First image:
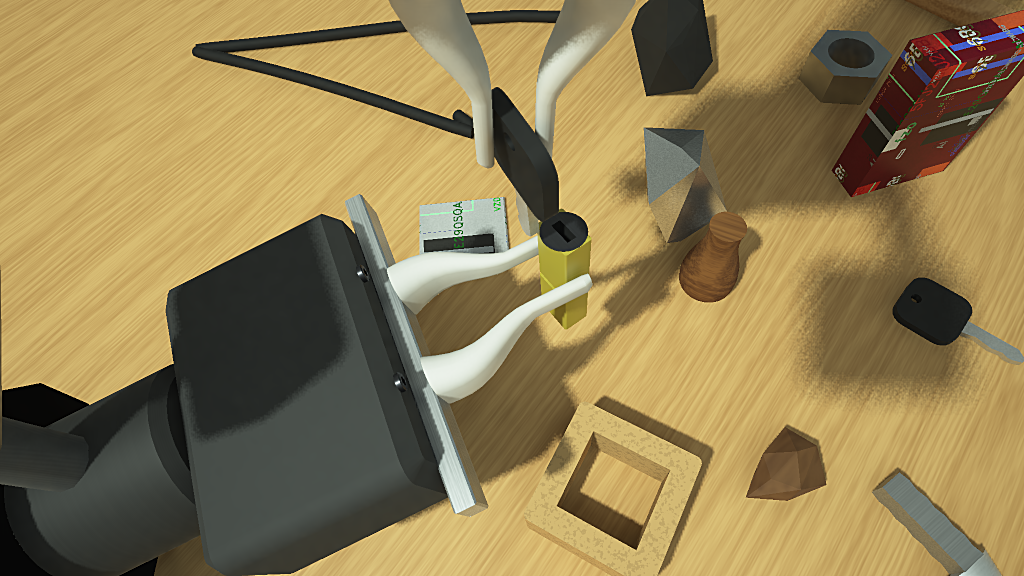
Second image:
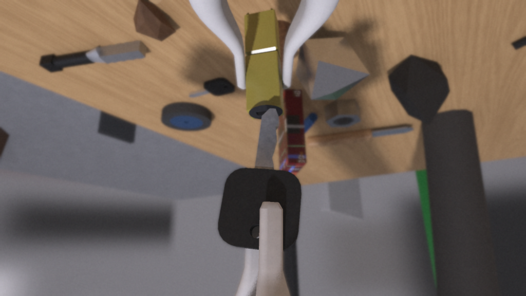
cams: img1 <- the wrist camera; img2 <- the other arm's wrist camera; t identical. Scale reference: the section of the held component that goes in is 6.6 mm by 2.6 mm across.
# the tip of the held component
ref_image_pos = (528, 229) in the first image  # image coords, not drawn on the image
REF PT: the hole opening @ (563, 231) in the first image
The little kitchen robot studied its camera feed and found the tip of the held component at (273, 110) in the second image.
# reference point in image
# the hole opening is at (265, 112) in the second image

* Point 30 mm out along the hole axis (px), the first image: (563, 150)
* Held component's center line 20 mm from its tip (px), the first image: (523, 190)
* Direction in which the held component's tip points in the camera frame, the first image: [0.07, 0.34, 0.94]
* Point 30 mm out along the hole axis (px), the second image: (269, 193)
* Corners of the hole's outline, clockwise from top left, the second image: (255, 112), (274, 109), (275, 112), (257, 115)
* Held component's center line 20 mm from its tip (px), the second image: (266, 165)
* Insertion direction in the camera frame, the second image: [-0.04, -0.95, 0.32]
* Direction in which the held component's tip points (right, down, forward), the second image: [0.12, -0.92, 0.38]
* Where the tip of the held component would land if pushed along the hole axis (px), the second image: (272, 101)
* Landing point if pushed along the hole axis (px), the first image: (529, 236)
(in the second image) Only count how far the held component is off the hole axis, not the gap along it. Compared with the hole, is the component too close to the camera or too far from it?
Too close
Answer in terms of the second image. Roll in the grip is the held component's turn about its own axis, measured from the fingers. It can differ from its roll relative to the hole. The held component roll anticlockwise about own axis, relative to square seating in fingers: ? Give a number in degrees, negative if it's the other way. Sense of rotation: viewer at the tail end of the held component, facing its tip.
31
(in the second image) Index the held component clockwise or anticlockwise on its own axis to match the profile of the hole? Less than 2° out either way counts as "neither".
Anticlockwise
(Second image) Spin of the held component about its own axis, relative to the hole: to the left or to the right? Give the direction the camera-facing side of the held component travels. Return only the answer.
Right
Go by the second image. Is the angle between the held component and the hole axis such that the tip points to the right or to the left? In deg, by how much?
Right, 9°
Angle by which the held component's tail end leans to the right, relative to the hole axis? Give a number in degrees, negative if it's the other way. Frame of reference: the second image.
-9
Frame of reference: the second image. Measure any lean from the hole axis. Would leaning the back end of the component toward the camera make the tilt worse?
Yes
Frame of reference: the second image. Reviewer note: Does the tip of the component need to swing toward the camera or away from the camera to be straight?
The tip needs to swing 4° toward the camera.
